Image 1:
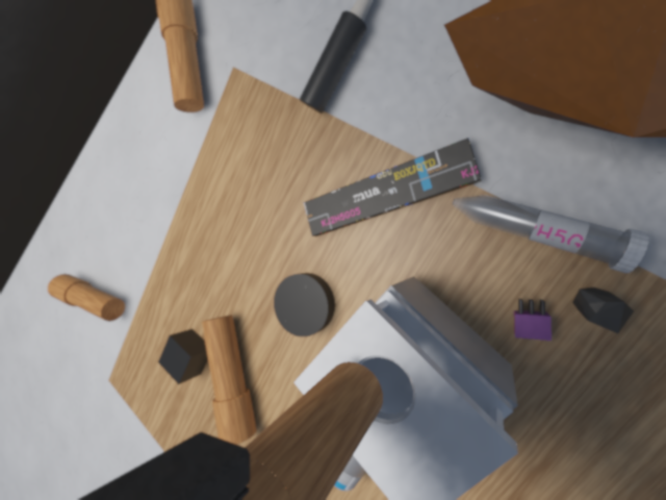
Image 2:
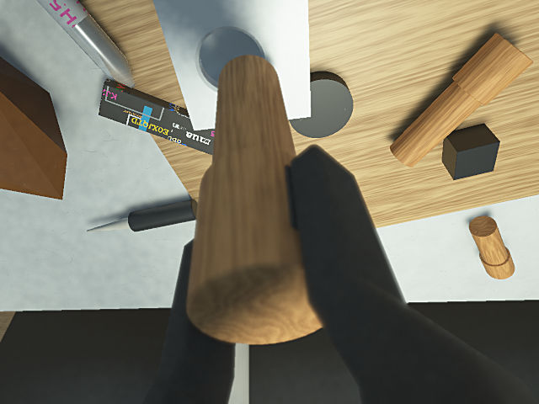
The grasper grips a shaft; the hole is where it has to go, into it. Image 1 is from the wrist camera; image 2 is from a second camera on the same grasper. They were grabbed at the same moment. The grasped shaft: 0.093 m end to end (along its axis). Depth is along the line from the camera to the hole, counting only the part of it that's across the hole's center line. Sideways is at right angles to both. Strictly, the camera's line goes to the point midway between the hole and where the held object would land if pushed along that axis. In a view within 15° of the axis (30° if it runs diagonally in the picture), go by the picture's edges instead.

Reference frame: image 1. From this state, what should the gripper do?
Swing the shaft's rear end 2.2 degrees towards the camera, pivoting on its tip. Shift the shaft 7.1 mm right and 5.5 mm towards the camera. Then guide it straight in.
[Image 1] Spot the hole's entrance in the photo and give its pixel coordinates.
(381, 389)
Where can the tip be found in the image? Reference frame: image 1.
(353, 391)
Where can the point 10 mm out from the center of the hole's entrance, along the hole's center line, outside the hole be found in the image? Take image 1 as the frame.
(372, 400)
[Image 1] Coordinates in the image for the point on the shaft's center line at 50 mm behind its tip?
(278, 482)
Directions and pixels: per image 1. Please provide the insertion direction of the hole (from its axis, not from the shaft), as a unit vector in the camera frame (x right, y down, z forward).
[0.44, -0.02, 0.90]
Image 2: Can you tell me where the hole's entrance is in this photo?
(230, 63)
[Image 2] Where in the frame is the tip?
(249, 86)
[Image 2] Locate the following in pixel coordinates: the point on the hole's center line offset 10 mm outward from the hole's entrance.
(229, 75)
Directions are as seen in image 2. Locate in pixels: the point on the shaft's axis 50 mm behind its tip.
(255, 166)
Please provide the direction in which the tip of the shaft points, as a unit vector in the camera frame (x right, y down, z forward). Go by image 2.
[-0.08, -0.69, 0.72]
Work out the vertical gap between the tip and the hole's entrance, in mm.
6.2 mm
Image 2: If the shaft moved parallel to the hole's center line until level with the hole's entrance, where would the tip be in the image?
(249, 78)
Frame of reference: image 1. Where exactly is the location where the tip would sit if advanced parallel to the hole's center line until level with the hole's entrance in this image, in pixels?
(359, 385)
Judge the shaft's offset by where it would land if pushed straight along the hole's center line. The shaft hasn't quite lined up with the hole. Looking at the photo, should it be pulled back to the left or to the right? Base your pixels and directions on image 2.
It should be pulled back to the left.
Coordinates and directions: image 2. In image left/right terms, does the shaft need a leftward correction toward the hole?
Yes
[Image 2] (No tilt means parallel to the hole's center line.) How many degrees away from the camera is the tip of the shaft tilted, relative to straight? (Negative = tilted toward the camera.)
2.3°
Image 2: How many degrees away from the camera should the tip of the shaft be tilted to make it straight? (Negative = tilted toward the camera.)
-2.3°
